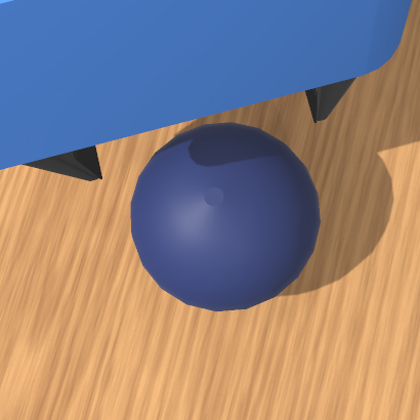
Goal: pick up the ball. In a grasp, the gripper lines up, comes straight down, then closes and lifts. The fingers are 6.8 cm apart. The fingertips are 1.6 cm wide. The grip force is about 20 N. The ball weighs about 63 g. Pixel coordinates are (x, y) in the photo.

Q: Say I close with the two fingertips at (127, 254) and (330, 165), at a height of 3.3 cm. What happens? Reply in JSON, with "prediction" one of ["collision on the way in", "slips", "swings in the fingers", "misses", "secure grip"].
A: {"prediction": "secure grip"}
